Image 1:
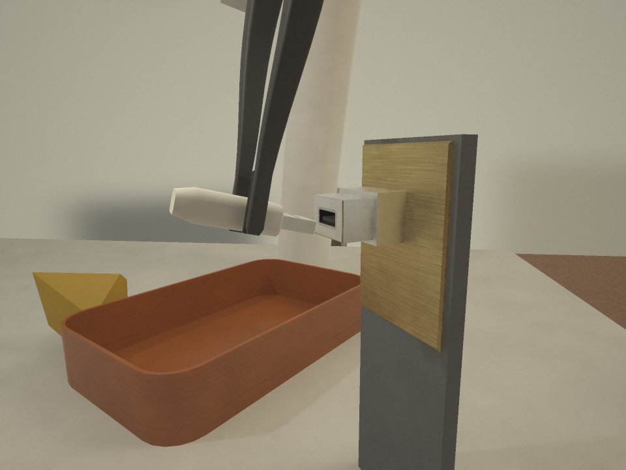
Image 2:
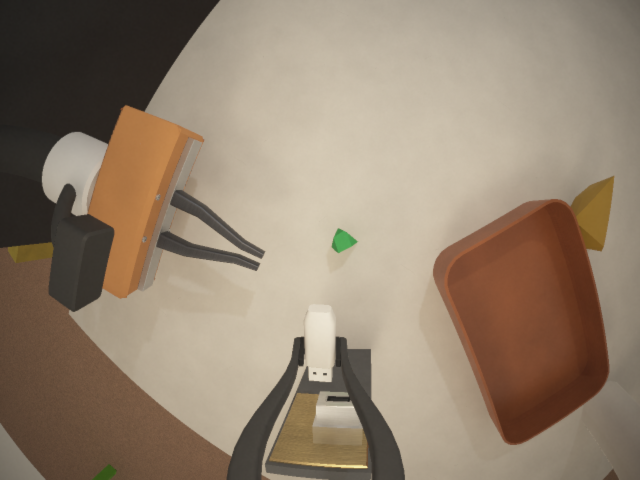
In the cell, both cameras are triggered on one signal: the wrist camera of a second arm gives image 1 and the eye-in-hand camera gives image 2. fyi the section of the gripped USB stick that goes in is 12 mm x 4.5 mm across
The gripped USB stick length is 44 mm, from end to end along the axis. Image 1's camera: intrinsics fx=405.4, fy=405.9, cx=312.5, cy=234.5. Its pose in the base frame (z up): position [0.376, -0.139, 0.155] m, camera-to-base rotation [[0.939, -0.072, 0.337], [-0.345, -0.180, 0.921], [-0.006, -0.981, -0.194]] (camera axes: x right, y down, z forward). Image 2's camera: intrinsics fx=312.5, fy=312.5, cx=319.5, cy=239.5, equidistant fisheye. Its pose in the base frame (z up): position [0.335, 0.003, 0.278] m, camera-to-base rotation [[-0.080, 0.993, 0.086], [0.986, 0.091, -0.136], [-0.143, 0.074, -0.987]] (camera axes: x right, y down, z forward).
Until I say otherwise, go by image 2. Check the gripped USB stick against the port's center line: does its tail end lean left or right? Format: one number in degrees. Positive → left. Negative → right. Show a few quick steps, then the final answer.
Leading end at (320, 378)
30 mm back along its center line: (320, 333)
If it were straight, that would be at (319, 326)
The difference has a component of 1.3 px right
At about 2.04 px/mm, that's 1.3 / 2.04 = 0.6 mm
Its tail end leans asin(0.6 / 30) = 1° that way, so its leading end points left
Final answer: -1

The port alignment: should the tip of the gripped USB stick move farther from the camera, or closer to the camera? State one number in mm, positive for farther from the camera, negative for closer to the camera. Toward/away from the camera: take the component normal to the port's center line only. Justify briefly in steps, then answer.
Image 2: leading end at (320, 378), port at (339, 398)
Image 1: leading end at (308, 225), port at (326, 217)
Let g be the gap along the axis, d the offset away from image 2's camera, and s the offset to the right in image 2
s ≈ -9.6 mm
In image 2 it looks 11.0 mm out along the axis: 0.84 g + 0.55 d + 0.02 s = 11.0
In image 1 it looks 2.0 mm across the axis (down is positive): 1.0 d - 0.05 s = 2.0
Solving: g = 12.3 mm, d = 1.5 mm
Final answer: -1.5

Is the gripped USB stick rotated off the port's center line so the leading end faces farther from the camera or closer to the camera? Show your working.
If it were straight, the gripped USB stick would be seen about 61° from end-on
It's seen about 47° from end-on
Its tail end leans 61 - 47 = 14° closer to the camera, so its leading end points farther from the camera
Final answer: Farther

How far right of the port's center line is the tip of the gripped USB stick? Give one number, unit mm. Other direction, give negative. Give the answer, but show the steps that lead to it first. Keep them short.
Leading end at (320, 378), port at (339, 398)
Gap along the axis ≈ 12.4 mm
Pushed straight in, it lands at (321, 397)
Its miss has a component of 17.8 px left
Scale that way ≈ 1.85 px/mm
Offset = 17.8 / 1.85 = 9.6 mm
Final answer: -9.6

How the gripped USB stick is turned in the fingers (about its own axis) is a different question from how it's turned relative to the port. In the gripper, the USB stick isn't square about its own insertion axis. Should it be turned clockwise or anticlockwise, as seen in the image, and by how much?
anticlockwise, 7°

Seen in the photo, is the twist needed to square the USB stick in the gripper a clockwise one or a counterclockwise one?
It's a counterclockwise twist.
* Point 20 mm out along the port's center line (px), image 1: (276, 221)
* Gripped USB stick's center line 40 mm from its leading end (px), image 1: (187, 203)
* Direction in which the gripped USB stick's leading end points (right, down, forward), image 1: [0.89, 0.15, 0.42]
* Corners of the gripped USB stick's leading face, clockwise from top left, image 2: (310, 375), (332, 376), (331, 382), (308, 380)
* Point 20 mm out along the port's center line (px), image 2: (338, 367)
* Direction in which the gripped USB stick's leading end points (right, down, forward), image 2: [0.01, 0.95, 0.31]
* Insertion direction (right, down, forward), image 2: [0.03, 1.00, 0.07]
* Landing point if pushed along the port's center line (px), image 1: (340, 222)

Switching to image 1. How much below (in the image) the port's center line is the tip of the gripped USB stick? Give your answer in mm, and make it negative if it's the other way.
2.1

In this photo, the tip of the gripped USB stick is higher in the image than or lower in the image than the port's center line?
Lower
